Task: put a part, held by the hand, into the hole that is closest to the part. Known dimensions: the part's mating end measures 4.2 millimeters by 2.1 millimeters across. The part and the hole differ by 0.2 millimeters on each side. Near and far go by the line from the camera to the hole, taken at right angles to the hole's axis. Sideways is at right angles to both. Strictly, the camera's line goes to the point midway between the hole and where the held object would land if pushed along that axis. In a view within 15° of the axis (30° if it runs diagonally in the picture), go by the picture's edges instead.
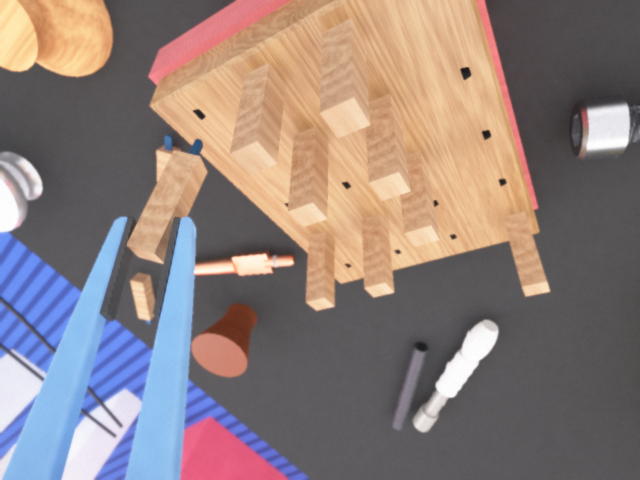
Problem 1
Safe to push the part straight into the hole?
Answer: Not yet. Swing the part's back end 9° right and 16° to the near side, pivoting on its leading end. Roll it 30° counterclockwise, as seen from its back end. Move the part 3 mm left and 4 mm to the near side. Then guide it straight in.
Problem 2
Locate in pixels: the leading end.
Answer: (200, 141)
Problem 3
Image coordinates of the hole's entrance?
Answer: (199, 114)
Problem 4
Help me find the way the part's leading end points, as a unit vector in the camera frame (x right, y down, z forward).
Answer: [0.28, -0.88, 0.38]
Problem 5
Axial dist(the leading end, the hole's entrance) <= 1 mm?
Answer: no
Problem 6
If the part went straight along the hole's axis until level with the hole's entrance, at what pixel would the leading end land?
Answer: (204, 124)
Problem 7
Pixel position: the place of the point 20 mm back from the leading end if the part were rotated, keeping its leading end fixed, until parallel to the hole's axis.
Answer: (189, 184)
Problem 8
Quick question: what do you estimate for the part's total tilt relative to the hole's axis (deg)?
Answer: 19
